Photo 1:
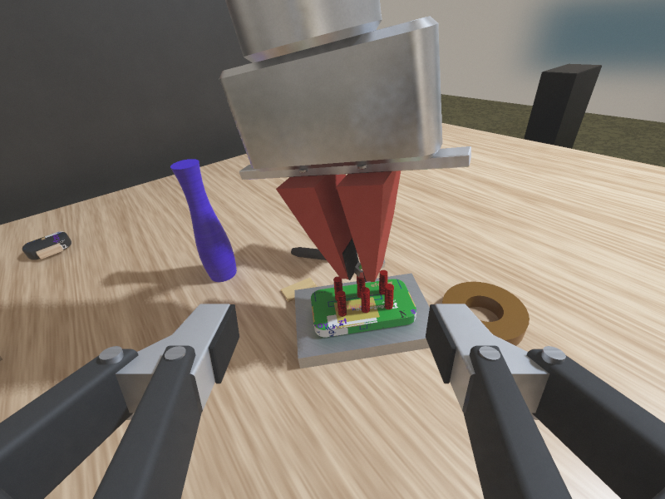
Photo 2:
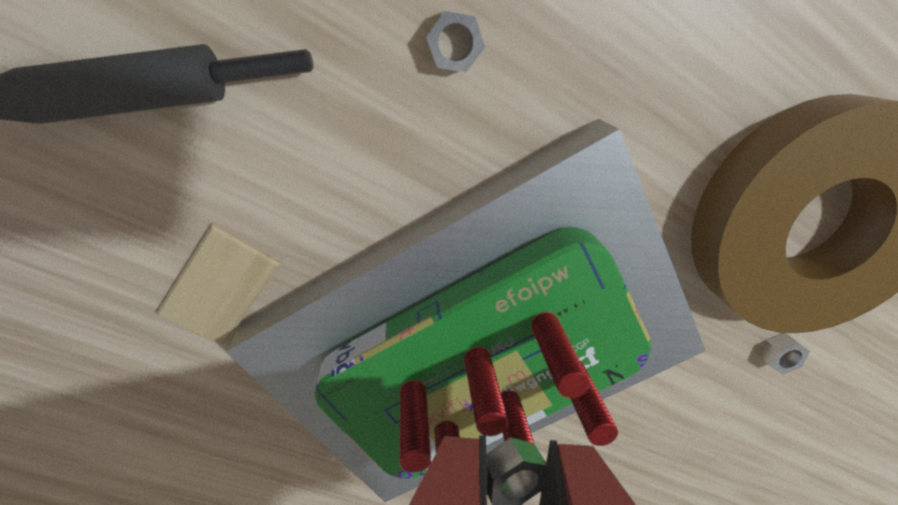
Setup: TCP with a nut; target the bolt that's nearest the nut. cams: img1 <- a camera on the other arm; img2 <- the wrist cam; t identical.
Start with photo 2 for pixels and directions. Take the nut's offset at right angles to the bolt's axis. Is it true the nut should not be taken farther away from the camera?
Yes
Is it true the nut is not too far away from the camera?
No
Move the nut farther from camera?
No
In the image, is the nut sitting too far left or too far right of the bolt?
Right
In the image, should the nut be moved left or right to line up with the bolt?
Left
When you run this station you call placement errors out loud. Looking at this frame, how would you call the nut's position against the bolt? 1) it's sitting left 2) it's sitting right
2
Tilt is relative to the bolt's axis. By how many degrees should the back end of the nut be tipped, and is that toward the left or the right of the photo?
13°, toward the left.
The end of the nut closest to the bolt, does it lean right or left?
It leans left.
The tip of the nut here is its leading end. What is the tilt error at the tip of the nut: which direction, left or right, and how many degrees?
Left, 13°
